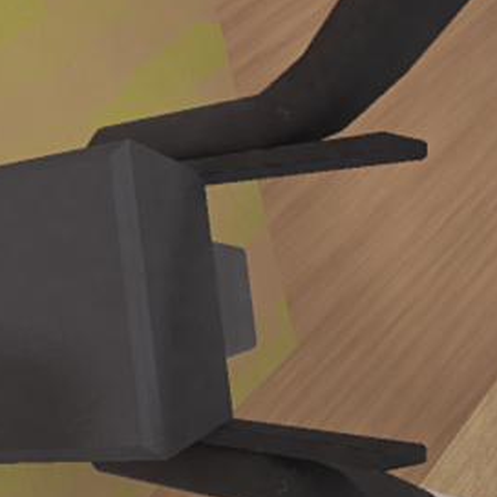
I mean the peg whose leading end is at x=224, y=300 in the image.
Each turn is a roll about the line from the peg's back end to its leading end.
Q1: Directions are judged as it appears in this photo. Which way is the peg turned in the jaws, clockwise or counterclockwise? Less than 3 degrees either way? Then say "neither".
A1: Counterclockwise

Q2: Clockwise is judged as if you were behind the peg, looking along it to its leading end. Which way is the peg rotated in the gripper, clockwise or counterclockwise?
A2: Counterclockwise

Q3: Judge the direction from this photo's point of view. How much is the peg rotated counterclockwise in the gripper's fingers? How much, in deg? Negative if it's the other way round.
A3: 6.9

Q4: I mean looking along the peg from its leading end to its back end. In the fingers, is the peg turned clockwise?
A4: Yes

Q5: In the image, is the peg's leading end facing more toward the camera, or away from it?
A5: Away
